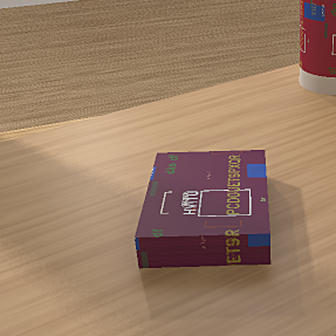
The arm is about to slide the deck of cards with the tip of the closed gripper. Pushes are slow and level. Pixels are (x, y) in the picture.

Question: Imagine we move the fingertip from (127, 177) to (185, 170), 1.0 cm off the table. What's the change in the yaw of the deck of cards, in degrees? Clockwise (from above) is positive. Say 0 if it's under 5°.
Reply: 22
